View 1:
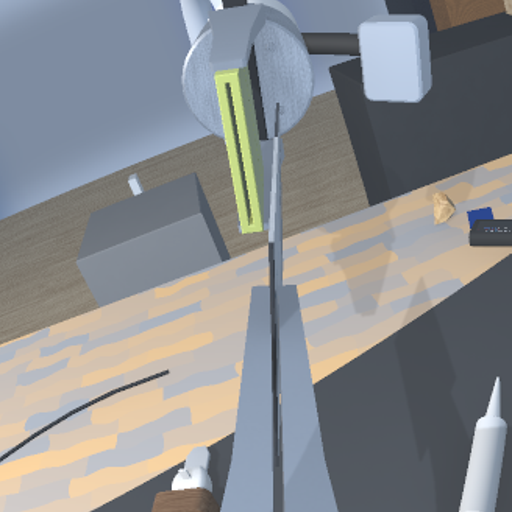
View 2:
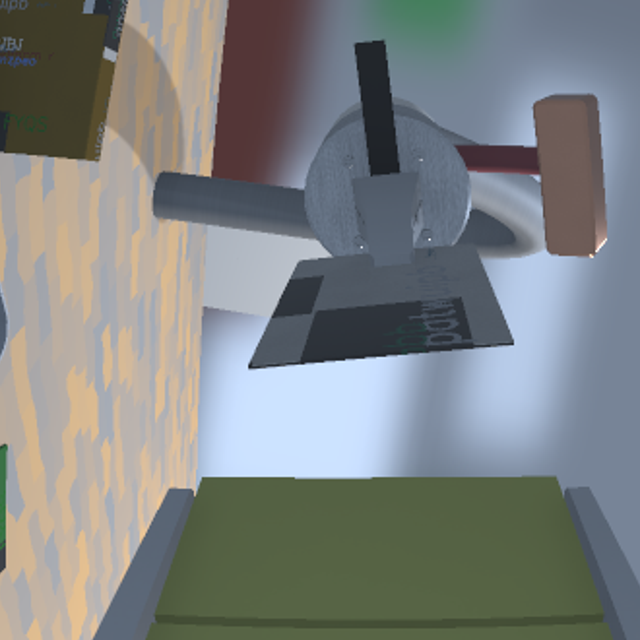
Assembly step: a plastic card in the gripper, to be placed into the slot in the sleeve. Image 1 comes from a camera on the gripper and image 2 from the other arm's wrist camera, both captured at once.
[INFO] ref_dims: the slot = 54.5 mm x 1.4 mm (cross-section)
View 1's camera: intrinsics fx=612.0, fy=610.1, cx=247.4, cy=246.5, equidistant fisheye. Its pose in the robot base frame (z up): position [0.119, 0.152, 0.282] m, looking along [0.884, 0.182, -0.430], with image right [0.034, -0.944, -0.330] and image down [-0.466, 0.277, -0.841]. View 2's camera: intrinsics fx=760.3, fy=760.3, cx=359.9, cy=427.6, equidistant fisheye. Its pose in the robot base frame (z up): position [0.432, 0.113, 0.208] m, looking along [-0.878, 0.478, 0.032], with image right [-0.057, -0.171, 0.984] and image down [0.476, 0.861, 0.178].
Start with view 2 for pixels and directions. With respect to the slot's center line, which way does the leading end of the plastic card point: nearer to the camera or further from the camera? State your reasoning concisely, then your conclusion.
Leading end at (379, 355)
50 mm back along its center line: (383, 285)
If it were straight, that would be at (379, 279)
The difference has a component of 5.8 px further from the camera
At about 3.64 px/mm, that's 5.8 / 3.64 = 1.6 mm
Its back end leans asin(1.6 / 50) = 2° that way, so its leading end points nearer to the camera
Final answer: Nearer
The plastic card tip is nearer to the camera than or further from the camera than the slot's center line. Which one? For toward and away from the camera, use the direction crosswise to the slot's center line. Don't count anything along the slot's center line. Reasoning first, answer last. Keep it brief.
View 2: leading end at (379, 355), slot at (379, 496)
View 1: leading end at (280, 187), slot at (240, 157)
Let g be the gap along the axis, d the offset away from view 2's camera, and s the offset to the right in view 2
s ≈ 0.2 mm
In view 2 it looks 28.0 mm out along the axis: 0.56 g - 0.83 d = 28.0
In view 1 it looks 12.9 mm across the axis (right is positive): -0.97 d - 0.24 s = 12.9
Solving: g = 30.2 mm, d = -13.3 mm
Final answer: Nearer
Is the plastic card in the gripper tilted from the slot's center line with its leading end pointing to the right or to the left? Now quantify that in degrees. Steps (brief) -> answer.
Leading end at (379, 355)
50 mm back along its center line: (383, 285)
If it were straight, that would be at (379, 279)
The difference has a component of 4.9 px to the right
At about 3.84 px/mm, that's 4.9 / 3.84 = 1.3 mm
Its back end leans asin(1.3 / 50) = 1° that way, so its leading end points to the left
Final answer: 1° left
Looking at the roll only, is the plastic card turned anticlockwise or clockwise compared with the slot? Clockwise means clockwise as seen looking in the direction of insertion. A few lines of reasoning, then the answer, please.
Across its leading end, its midline runs from (254, 367) to (507, 344)
Matched to the slot, that would run from (252, 355) to (507, 356)
So it's rolled about 6° clockwise
Final answer: Clockwise
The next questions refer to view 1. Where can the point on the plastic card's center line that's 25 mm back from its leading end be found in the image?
(279, 224)
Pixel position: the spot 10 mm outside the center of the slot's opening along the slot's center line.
(239, 168)
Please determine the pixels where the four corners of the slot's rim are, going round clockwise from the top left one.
(226, 86), (230, 85), (253, 223), (249, 223)
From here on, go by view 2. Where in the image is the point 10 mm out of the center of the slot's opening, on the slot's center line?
(379, 465)
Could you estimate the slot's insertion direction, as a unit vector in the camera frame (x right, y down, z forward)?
[-0.02, 0.48, -0.88]
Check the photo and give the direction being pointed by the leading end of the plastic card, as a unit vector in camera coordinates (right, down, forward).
[-0.05, 0.45, -0.89]
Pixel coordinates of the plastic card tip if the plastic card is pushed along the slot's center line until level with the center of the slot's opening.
(380, 428)
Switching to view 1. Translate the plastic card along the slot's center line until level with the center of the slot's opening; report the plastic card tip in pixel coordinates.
(277, 152)
